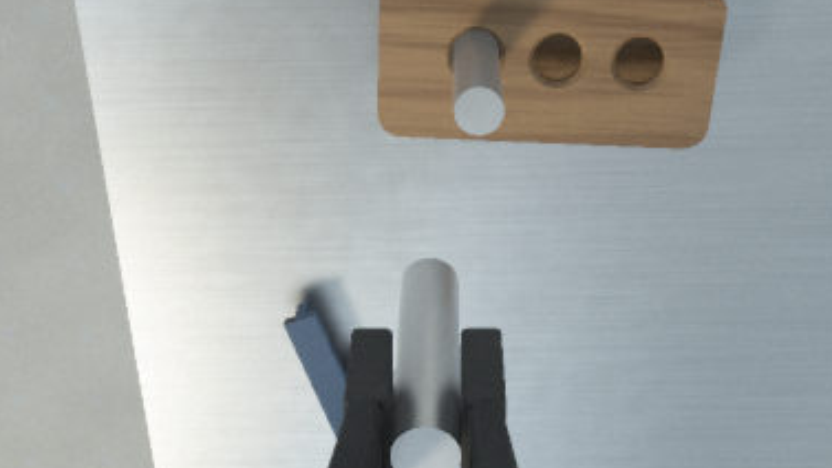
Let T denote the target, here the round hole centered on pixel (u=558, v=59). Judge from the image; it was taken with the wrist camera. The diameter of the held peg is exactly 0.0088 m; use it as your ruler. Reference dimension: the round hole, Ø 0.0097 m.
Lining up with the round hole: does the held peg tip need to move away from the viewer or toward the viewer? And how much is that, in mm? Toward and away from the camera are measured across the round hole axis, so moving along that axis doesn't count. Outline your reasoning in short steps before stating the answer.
Tip at (429, 284), round hole at (558, 59)
Gap along the axis ≈ 73.8 mm
Pushed straight in, it lands at (433, 108)
Its miss has a component of 35.9 px away from the viewer
Scale that way ≈ 4.95 px/mm
Offset = 35.9 / 4.95 = 7.3 mm
Final answer: toward, 7.3 mm

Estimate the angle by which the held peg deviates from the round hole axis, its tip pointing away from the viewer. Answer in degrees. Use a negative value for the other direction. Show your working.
If it were straight, the held peg would be seen about 28° from end-on
It's seen about 28° from end-on
Its back end leans 28 - 28 = 0°
Final answer: 0

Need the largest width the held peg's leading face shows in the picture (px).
58 px

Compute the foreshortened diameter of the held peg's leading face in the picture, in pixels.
51 px

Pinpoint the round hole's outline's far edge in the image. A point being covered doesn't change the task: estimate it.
(559, 83)

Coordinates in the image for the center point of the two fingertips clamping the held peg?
(427, 384)

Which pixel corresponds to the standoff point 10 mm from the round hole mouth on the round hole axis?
(561, 77)

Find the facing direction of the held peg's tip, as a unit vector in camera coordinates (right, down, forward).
[0.00, -0.55, 0.83]

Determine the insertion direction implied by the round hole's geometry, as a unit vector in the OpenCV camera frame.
[0.00, -0.55, 0.83]

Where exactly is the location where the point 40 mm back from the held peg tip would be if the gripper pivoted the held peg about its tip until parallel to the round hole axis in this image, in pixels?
(426, 432)

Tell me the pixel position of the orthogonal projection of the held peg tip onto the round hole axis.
(593, 224)
